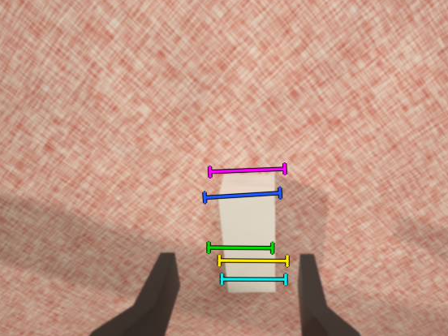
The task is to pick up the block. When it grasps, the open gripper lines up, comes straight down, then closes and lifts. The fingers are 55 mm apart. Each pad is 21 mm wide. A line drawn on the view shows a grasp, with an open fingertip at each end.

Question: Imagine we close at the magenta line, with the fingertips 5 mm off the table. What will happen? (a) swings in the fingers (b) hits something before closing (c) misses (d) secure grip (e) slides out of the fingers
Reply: d
